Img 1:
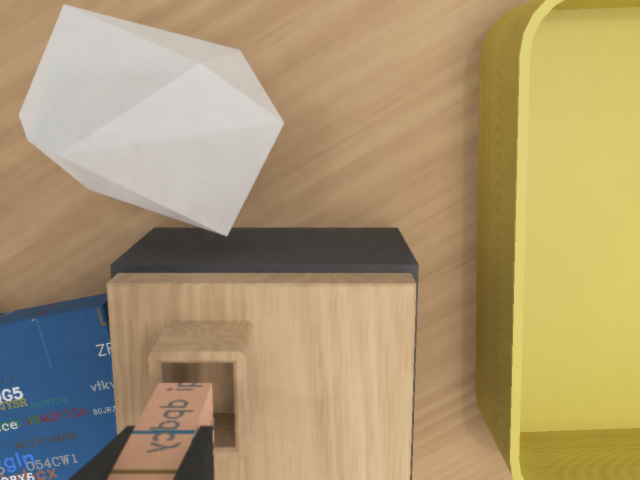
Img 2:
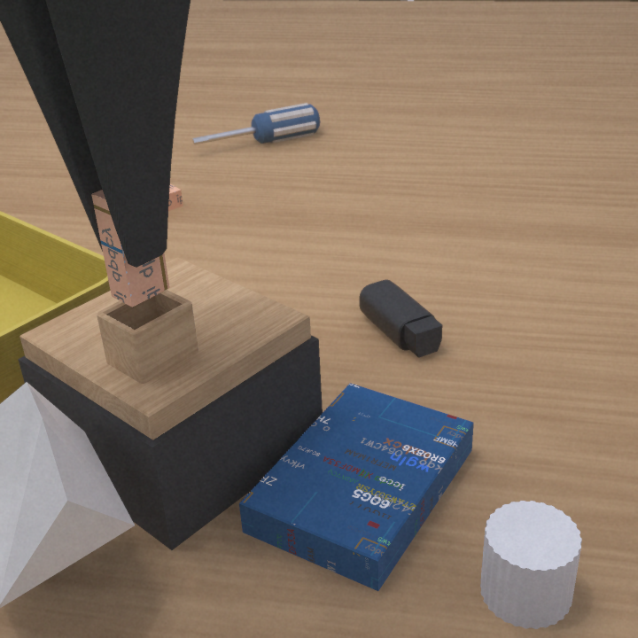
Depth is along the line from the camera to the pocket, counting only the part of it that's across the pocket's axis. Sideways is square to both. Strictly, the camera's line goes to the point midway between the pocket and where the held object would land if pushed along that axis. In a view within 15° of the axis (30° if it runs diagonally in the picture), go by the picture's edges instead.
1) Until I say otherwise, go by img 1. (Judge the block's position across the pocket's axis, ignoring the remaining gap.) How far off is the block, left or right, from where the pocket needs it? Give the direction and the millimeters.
1.4 mm left
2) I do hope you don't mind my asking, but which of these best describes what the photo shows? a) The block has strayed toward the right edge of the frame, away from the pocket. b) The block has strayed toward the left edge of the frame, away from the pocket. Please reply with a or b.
b
